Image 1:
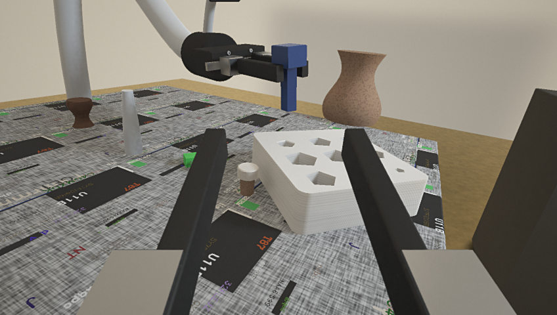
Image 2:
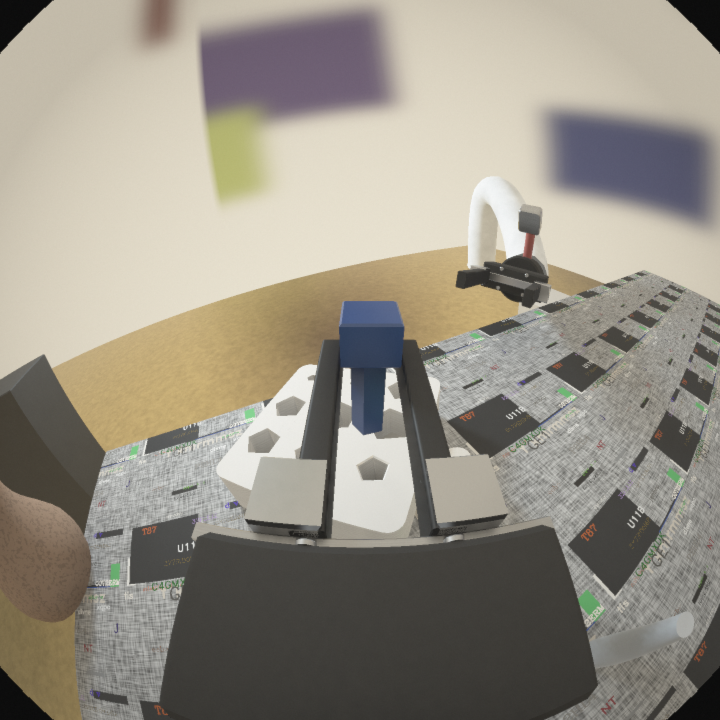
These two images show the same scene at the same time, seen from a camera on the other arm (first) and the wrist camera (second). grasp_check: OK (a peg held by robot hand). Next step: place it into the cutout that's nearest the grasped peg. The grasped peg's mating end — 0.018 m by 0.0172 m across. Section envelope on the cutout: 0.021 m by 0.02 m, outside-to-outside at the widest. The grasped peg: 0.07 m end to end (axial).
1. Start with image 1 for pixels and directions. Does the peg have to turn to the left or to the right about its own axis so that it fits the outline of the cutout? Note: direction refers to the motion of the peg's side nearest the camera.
Left

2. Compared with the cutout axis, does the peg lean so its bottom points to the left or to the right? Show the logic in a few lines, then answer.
Bottom at (289, 109)
50 mm back along its center line: (289, 64)
If it were straight, that would be at (293, 64)
The difference has a component of 4.7 px to the left
At about 0.93 px/mm, that's 4.7 / 0.93 = 5.1 mm
Its top leans asin(5.1 / 50) = 6° that way, so its bottom points to the right
Final answer: Right

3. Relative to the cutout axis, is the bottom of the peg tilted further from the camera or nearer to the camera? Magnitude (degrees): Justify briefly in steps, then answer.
If it were straight, the peg would be seen about 76° from end-on
It's seen about 72° from end-on
Its top leans 76 - 72 = 4° nearer to the camera, so its bottom points further from the camera
Final answer: 4° further
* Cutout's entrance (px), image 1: (286, 143)
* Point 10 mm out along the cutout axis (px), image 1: (286, 135)
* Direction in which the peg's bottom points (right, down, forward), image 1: [0.02, 0.90, 0.43]
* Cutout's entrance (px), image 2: (372, 468)
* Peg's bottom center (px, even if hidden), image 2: (368, 424)
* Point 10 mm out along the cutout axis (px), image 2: (371, 459)
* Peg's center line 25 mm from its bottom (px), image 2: (369, 391)
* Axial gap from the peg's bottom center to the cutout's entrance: 42.3 mm
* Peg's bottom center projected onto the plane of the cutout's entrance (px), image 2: (374, 468)
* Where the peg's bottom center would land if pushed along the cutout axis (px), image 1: (285, 143)
